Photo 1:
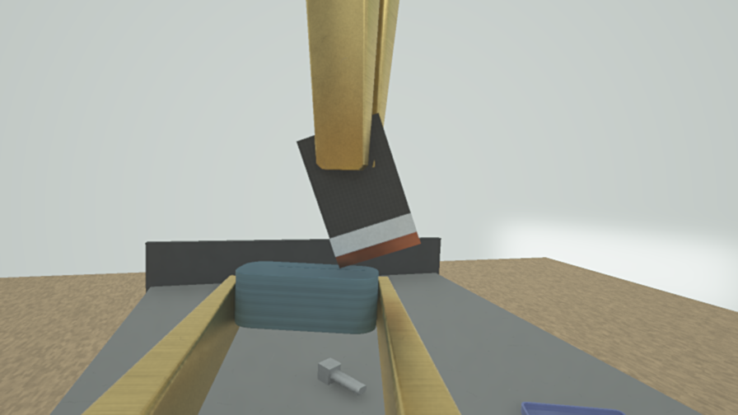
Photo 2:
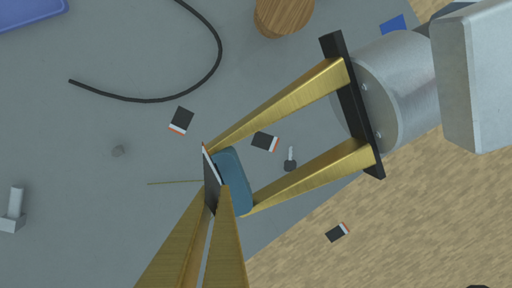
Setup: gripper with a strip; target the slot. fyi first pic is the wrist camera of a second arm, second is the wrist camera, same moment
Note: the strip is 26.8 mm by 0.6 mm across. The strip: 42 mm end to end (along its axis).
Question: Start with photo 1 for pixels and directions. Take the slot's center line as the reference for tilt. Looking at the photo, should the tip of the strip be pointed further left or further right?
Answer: It should be pointed further left.

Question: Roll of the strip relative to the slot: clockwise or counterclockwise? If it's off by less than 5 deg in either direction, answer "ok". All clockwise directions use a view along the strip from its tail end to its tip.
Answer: ok

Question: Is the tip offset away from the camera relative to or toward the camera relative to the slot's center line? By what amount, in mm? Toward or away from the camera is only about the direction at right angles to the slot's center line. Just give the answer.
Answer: 2 mm toward

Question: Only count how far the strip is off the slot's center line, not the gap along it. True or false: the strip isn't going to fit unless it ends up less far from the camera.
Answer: False

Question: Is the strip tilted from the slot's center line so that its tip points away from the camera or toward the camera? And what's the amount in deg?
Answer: 1 deg away

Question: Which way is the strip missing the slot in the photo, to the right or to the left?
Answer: It's missing it to the right.

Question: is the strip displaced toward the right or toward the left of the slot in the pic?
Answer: toward the right

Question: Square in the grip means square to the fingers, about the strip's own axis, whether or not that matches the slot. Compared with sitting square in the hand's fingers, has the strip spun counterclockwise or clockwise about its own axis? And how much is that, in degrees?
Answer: 17 deg counterclockwise

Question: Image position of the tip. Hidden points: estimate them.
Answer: (379, 256)

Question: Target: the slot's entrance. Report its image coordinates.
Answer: (321, 267)

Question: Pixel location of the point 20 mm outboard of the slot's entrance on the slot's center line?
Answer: (323, 205)

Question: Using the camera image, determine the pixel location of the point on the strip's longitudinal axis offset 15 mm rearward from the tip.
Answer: (364, 210)

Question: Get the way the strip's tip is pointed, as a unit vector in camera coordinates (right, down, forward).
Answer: [0.31, 0.95, 0.08]

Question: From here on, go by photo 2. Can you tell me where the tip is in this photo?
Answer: (211, 159)

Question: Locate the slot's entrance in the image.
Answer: (223, 183)

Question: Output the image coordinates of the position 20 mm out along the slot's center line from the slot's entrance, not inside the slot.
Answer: (220, 200)

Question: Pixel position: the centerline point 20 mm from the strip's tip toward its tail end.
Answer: (213, 184)

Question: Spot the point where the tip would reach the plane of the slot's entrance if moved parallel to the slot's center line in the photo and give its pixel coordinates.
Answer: (212, 156)

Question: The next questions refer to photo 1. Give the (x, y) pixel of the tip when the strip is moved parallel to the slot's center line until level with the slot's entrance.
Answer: (379, 271)
